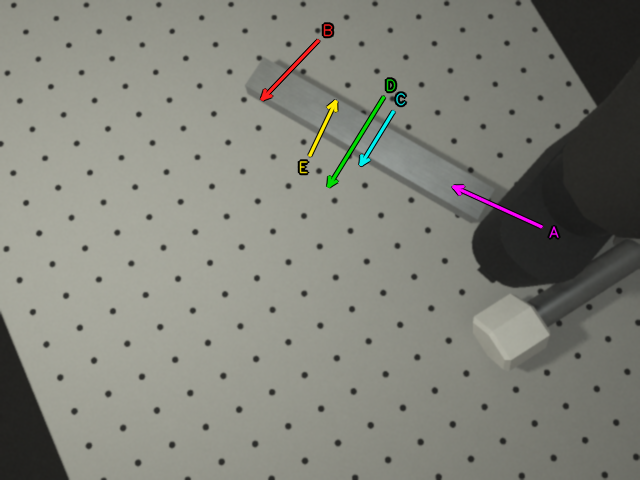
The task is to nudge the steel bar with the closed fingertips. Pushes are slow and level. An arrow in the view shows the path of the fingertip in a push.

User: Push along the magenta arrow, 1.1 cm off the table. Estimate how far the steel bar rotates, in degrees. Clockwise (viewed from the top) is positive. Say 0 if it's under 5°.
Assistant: 0
